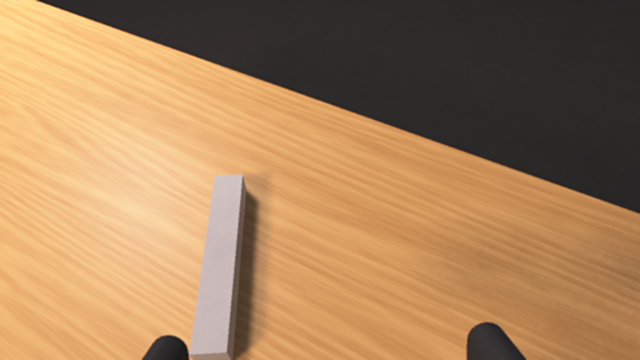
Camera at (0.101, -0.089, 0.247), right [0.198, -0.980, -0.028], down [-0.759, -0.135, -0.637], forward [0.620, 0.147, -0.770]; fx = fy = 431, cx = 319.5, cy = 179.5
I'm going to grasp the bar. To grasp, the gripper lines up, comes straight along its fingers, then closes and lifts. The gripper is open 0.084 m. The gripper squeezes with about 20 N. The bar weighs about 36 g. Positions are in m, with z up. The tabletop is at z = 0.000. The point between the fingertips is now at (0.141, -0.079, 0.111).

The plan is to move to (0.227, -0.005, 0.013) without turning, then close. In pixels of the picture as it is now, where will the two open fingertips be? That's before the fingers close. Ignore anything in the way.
(173, 248) and (307, 243)

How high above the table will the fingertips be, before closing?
0.013 m

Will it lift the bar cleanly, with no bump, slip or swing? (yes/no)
yes

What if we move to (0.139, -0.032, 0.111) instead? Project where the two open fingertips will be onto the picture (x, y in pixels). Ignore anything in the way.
(49, 341) and (314, 330)
